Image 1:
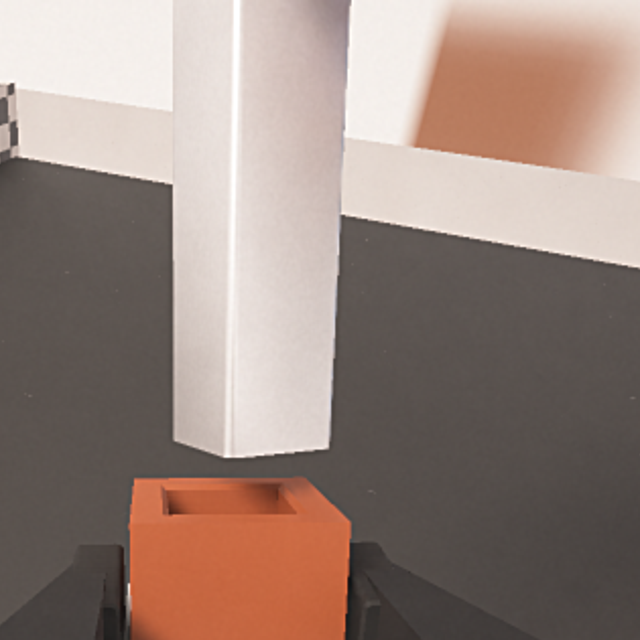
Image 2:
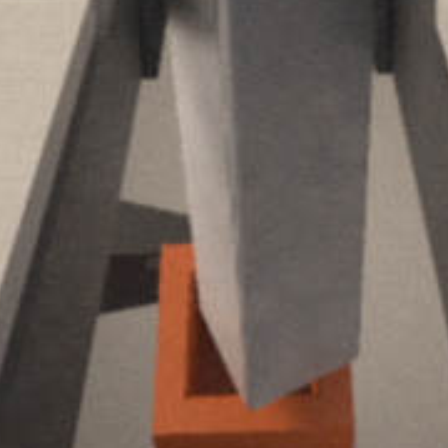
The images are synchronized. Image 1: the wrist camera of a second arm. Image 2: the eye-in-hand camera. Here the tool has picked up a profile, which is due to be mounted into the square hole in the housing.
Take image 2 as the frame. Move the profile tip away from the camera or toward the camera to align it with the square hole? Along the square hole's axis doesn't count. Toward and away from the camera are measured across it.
Away
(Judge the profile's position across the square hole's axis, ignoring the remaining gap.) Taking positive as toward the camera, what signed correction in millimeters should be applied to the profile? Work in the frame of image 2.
-4 mm
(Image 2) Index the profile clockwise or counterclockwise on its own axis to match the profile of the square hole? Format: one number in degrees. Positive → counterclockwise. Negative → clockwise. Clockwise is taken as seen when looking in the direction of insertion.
-25
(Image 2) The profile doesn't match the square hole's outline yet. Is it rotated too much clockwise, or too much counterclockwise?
It's rotated too much counterclockwise.
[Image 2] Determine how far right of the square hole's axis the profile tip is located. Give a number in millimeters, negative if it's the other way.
4
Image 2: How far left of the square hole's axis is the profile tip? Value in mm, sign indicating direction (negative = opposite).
-4
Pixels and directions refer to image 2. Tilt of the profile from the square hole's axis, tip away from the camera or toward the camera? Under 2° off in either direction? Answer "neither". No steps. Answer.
neither
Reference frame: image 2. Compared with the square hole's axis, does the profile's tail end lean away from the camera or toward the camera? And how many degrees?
0°
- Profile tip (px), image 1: (248, 443)
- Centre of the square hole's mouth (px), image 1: (228, 497)
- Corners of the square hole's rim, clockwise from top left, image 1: (166, 485), (278, 484), (301, 512), (169, 513)
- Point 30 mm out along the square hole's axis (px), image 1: (231, 314)
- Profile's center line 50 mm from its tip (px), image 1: (255, 127)
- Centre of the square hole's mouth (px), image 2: (253, 331)
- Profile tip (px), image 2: (278, 328)
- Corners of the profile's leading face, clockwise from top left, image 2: (197, 302), (306, 251), (362, 355), (248, 413)
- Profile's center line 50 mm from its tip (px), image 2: (272, 150)
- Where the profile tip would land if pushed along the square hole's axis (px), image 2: (279, 353)
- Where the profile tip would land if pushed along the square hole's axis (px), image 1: (247, 491)
